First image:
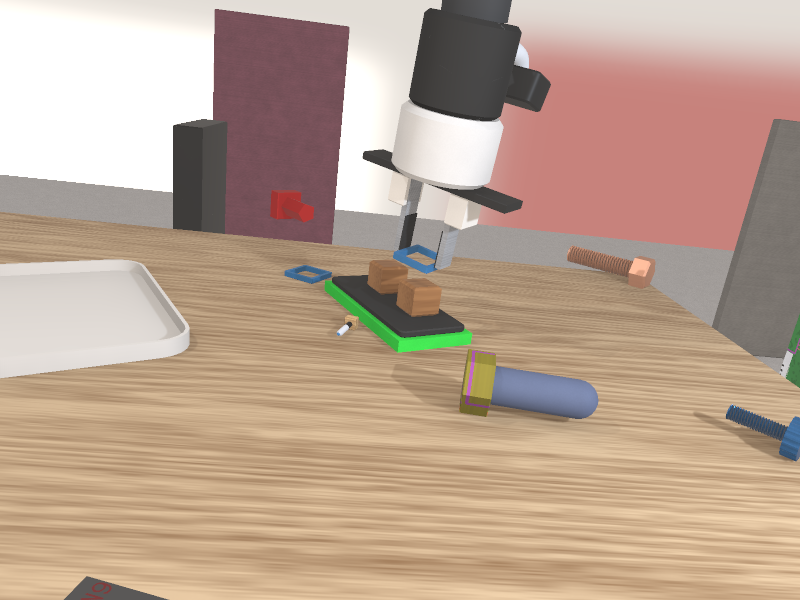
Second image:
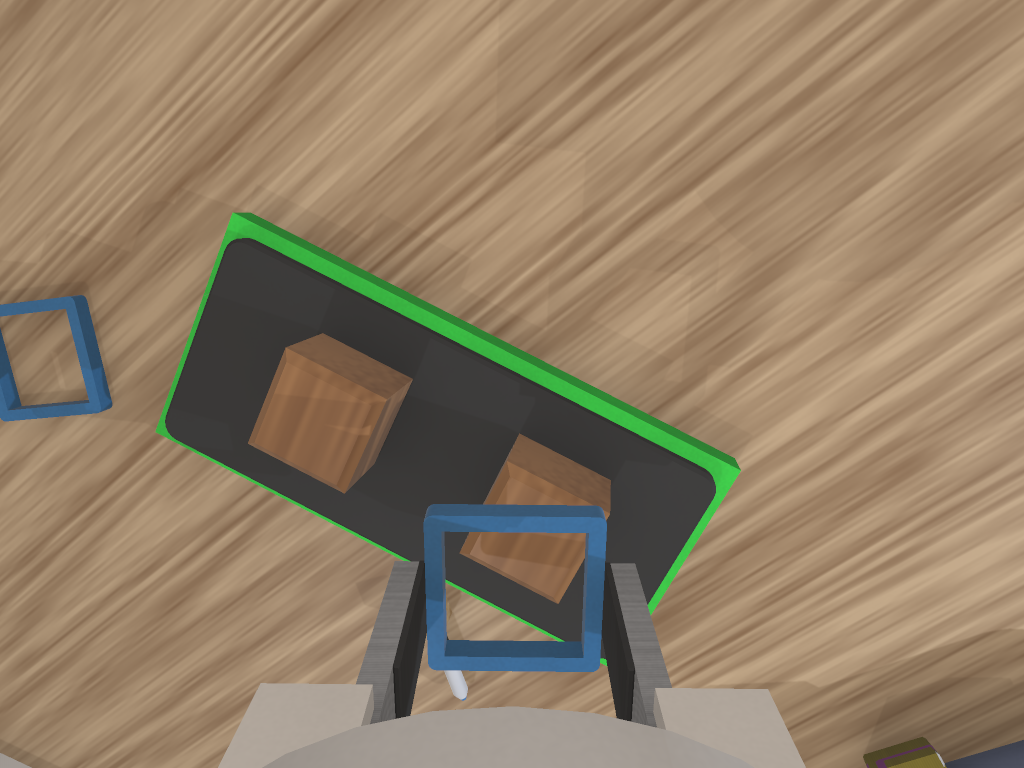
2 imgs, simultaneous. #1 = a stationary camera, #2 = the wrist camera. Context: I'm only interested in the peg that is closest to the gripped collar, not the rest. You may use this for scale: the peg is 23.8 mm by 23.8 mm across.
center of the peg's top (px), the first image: [420, 282]
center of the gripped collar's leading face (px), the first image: [421, 261]
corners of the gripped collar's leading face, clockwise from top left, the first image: [391, 258], [416, 249], [449, 265], [426, 274]
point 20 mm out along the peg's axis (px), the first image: [424, 257]
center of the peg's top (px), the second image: [531, 538]
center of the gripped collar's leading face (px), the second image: [514, 581]
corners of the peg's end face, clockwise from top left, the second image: [510, 476], [596, 521], [553, 597], [469, 554]
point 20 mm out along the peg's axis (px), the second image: [519, 586]
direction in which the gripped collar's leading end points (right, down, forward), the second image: [0.01, -0.29, 0.96]
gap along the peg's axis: 0.016 m
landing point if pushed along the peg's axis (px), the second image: [525, 542]
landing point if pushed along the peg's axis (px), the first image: [418, 282]
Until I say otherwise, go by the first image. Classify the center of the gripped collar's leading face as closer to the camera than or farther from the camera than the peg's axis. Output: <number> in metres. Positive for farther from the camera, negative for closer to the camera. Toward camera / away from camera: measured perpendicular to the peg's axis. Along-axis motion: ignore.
0.000
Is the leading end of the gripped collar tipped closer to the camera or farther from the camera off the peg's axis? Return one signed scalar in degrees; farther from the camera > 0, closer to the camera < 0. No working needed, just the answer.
+7
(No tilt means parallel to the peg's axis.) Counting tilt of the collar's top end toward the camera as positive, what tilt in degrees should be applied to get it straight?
-7°
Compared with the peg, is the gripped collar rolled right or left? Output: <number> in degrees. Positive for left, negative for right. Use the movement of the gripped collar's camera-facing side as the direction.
-25
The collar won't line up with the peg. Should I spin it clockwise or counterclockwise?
Spin it 25° clockwise.
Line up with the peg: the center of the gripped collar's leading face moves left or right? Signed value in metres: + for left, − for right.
-0.002
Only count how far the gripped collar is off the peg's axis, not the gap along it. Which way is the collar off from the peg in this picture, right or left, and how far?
Left, 2 mm
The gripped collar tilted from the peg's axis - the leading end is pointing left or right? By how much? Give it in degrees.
left, 5°
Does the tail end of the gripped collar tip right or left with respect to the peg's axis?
right
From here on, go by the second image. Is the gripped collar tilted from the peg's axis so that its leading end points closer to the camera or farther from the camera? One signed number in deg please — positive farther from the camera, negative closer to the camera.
-2
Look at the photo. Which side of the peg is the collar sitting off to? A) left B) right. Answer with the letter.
A
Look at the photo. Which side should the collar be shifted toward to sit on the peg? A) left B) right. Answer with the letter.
B
